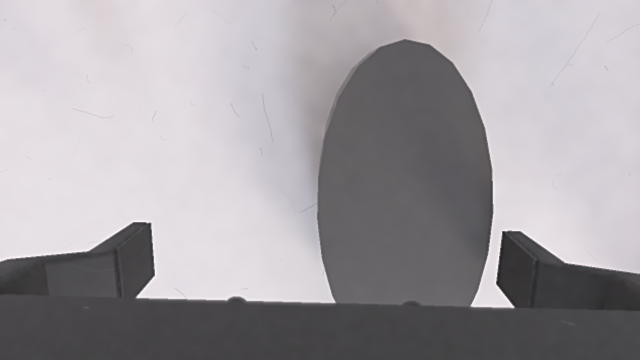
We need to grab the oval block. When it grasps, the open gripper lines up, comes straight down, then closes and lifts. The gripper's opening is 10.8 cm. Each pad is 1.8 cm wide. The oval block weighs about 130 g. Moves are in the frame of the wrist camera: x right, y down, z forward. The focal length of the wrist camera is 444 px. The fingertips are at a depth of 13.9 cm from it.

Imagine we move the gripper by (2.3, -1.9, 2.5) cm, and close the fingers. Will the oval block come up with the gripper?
Yes.

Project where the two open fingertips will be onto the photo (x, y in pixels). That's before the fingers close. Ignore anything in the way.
(239, 188) and (532, 195)

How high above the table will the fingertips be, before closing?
0.6 cm
